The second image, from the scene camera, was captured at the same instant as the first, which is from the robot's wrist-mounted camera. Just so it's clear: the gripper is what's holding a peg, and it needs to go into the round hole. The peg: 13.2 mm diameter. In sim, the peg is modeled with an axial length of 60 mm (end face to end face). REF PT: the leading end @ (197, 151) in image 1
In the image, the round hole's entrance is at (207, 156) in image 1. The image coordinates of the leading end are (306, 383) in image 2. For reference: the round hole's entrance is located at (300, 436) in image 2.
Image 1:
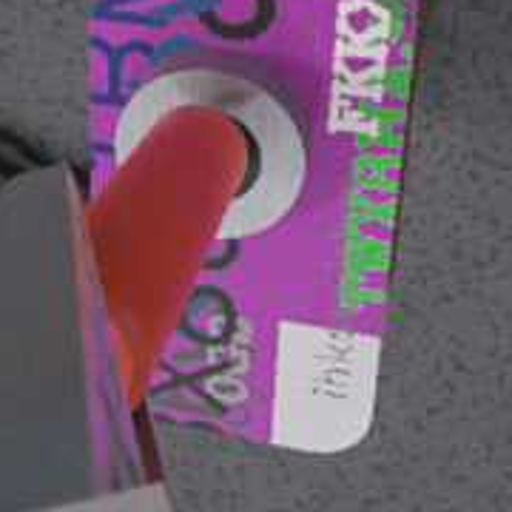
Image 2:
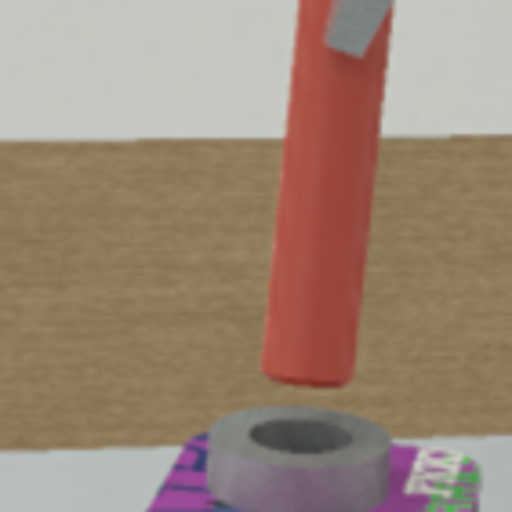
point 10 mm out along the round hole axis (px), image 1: (192, 194)
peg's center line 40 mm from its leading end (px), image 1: (124, 268)
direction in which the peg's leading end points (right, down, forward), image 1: [0.27, -0.20, 0.94]
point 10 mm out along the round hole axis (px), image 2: (304, 367)
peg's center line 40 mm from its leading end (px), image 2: (336, 92)
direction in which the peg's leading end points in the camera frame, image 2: [-0.09, 0.97, 0.24]
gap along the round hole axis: 0.64 cm
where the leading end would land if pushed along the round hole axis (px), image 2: (303, 426)
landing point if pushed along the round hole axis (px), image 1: (207, 128)
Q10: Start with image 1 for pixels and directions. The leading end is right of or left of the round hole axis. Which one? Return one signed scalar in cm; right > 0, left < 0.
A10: -0.15
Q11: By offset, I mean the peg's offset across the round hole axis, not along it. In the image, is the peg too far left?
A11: Yes
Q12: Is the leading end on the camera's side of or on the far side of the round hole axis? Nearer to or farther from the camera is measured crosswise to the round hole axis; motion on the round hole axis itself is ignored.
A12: camera's side
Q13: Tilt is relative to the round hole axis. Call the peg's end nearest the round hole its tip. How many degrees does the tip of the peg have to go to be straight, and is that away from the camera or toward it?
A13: 12.3°, toward the camera
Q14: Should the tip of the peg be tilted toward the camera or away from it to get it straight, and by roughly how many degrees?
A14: Toward the camera, 12.3°
